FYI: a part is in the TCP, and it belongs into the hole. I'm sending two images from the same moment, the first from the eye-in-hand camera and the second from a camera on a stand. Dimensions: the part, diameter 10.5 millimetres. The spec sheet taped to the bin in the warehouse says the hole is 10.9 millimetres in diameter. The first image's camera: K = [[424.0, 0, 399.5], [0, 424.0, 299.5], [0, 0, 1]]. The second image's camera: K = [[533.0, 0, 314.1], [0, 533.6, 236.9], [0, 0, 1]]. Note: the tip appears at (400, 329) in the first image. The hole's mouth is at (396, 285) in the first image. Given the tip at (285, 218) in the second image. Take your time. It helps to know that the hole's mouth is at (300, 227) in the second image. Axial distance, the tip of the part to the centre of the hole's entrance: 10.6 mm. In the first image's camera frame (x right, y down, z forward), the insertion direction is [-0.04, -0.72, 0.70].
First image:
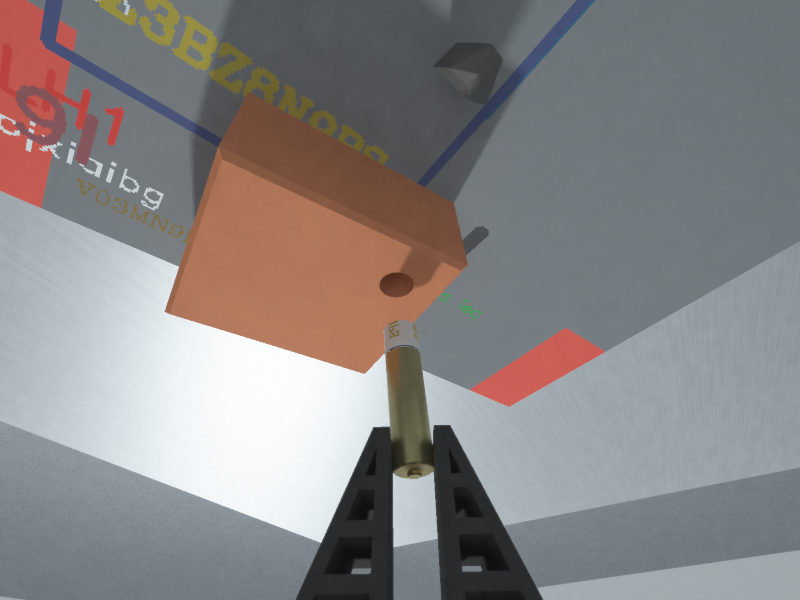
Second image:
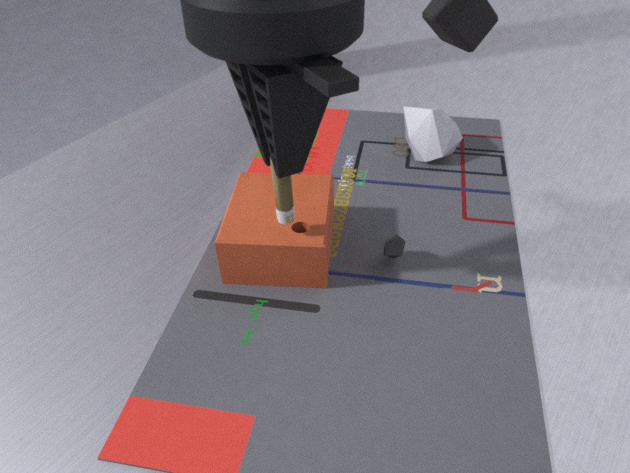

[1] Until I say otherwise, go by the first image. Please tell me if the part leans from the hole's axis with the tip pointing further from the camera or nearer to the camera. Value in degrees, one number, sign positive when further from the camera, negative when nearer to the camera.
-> -2
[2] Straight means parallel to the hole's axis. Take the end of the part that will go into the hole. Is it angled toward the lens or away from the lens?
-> Toward the lens
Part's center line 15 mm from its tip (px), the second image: (283, 198)
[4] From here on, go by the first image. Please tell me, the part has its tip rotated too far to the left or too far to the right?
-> Too far to the left.
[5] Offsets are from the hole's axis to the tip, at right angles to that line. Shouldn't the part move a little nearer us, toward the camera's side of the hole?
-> Yes
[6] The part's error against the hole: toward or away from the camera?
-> Away
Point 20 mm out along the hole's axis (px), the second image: (298, 200)
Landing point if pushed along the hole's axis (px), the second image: (287, 232)
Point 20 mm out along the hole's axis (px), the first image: (398, 334)
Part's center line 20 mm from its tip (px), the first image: (405, 385)
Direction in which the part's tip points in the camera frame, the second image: [0.04, 0.73, 0.68]
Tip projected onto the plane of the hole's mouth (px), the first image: (399, 305)
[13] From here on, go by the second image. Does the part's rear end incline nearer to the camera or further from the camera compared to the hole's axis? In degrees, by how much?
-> Nearer, 3°
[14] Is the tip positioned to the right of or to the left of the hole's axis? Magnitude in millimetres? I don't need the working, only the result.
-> Left, 8.3 mm
